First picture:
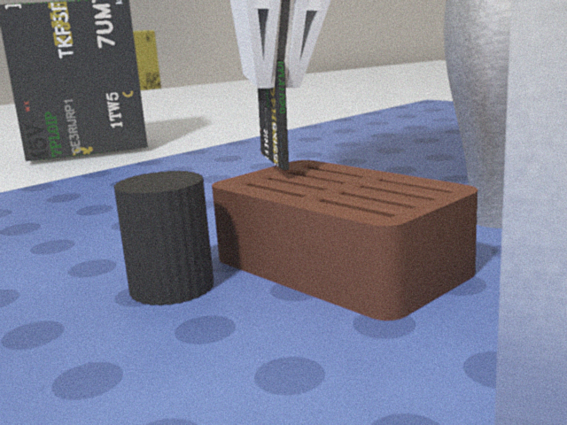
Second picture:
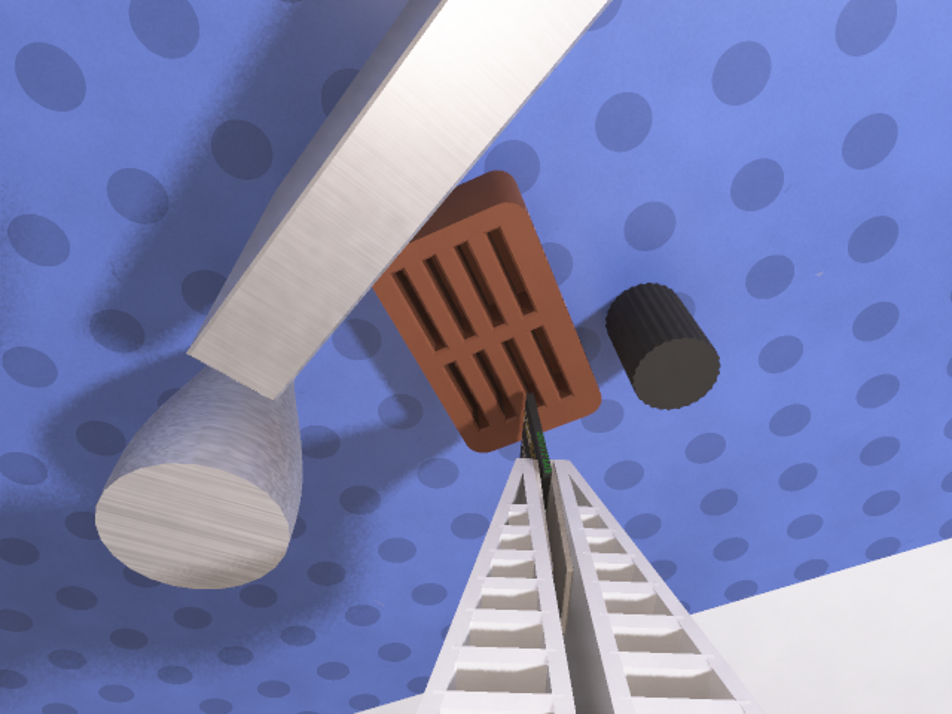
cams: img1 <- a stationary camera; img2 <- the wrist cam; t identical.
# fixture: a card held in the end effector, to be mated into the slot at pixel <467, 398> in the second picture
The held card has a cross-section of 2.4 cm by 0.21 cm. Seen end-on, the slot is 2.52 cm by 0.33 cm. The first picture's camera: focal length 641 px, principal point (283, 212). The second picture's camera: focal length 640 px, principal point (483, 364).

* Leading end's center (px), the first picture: (274, 161)
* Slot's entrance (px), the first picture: (333, 170)
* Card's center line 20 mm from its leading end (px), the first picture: (271, 98)
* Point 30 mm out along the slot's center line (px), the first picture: (329, 73)
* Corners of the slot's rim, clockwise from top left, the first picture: (301, 166), (308, 164), (368, 174), (361, 177)
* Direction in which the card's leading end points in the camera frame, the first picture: [0.04, 0.95, 0.32]
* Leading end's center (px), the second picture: (526, 427)
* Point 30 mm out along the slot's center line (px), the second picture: (475, 473)
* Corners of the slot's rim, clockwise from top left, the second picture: (443, 367), (454, 362), (490, 427), (480, 431)
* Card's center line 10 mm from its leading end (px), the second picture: (530, 450)
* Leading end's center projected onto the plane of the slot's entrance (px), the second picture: (524, 419)
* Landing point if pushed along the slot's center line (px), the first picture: (275, 172)

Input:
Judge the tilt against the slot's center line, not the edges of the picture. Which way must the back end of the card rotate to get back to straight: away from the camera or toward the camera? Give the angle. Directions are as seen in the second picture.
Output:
Away from the camera, 1.9°

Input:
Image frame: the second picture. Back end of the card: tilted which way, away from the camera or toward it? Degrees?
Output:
Toward the camera, 1.9°

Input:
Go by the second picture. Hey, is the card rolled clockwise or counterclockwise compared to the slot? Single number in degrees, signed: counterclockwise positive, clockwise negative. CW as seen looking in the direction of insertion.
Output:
-25.9

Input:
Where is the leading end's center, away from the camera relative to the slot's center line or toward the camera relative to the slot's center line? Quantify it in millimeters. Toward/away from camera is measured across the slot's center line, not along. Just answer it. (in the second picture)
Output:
Away, 11 mm

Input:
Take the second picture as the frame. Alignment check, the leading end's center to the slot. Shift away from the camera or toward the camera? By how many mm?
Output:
Toward, 11 mm

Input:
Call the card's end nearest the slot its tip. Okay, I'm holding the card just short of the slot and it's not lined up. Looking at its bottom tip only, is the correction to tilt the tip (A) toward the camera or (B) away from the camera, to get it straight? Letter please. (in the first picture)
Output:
A

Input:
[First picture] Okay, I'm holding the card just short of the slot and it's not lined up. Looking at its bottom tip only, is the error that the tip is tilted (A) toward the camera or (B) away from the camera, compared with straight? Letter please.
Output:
B
